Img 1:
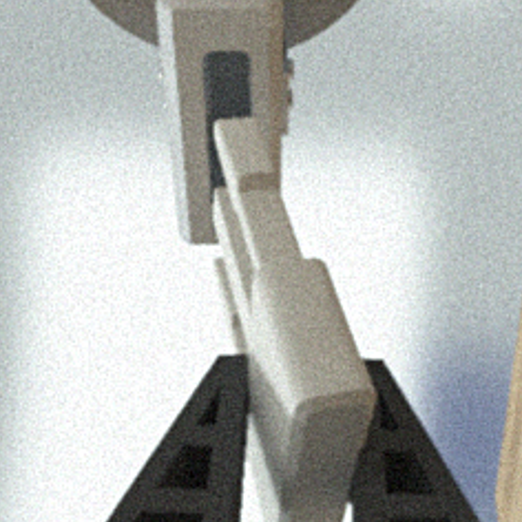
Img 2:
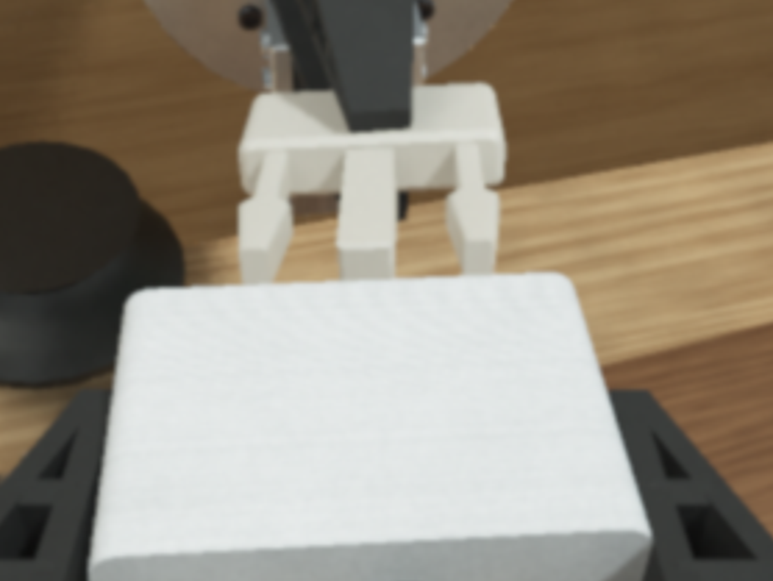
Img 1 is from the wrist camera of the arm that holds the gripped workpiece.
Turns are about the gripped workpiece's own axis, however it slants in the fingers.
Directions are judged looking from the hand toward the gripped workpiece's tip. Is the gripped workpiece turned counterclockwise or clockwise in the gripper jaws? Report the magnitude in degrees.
4 deg clockwise
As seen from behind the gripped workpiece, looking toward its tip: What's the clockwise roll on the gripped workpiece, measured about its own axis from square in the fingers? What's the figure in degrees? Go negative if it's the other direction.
4
